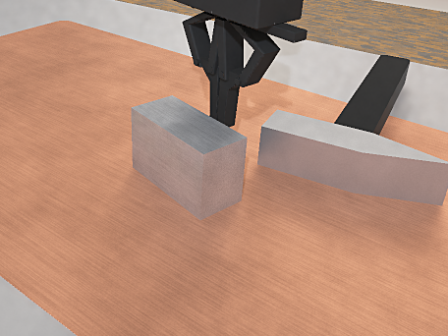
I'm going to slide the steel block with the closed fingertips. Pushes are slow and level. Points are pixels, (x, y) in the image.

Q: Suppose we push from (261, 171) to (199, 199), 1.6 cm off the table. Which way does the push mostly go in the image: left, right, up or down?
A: left

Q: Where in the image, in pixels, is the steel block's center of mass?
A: (185, 153)

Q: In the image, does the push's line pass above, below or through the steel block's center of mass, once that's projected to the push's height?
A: Below it

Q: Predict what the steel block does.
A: It slides, and turns clockwise by about 50° (seen from above).
